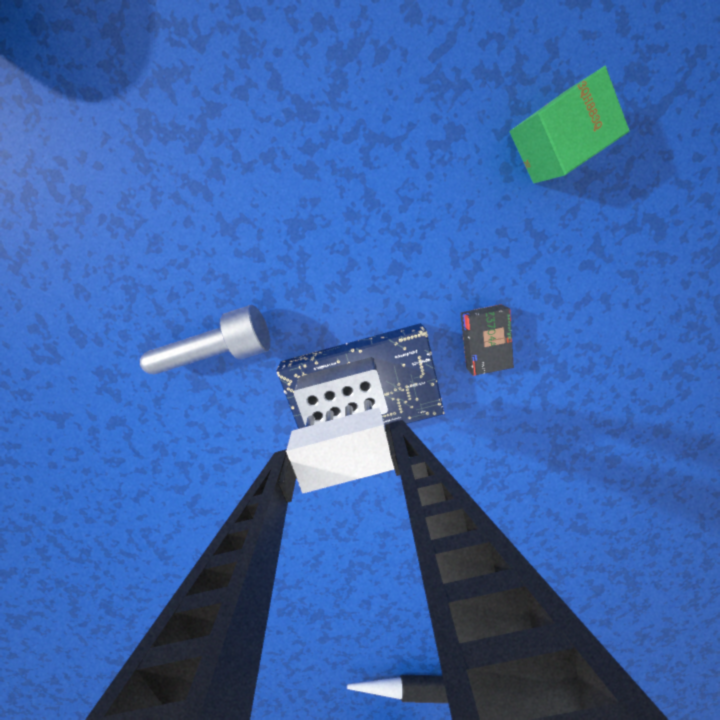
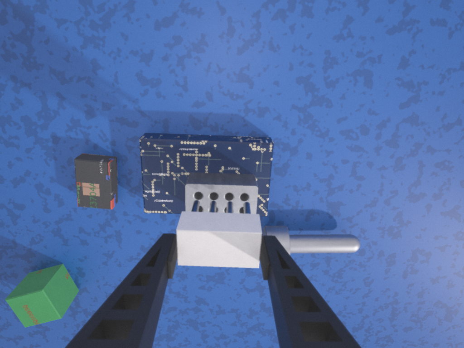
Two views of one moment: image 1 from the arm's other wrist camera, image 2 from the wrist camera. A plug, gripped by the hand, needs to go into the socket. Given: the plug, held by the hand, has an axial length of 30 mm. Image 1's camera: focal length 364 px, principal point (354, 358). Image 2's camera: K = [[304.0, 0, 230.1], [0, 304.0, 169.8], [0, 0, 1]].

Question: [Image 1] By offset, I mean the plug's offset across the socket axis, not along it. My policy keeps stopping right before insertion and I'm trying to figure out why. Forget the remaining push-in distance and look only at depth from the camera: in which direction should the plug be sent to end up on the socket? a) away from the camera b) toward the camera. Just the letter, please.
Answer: b
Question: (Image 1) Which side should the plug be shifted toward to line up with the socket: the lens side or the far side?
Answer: the lens side
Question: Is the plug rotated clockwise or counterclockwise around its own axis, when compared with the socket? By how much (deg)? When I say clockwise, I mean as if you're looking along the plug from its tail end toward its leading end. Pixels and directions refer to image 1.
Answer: 0°
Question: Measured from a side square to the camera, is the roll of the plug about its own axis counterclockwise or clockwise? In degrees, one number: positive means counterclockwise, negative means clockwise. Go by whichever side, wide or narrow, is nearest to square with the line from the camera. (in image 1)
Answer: 16
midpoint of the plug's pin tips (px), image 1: (341, 419)
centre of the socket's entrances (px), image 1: (341, 401)
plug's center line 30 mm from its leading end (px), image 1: (341, 460)
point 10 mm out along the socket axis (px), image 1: (341, 412)
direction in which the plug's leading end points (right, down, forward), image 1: [-0.03, -0.29, 0.96]
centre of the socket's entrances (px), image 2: (221, 203)
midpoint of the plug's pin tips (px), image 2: (221, 211)
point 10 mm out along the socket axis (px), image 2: (220, 213)
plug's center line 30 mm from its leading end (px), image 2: (218, 249)
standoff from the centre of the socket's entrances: 12 mm
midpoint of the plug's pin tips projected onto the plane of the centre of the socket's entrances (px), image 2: (221, 200)
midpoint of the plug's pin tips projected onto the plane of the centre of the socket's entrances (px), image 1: (342, 406)
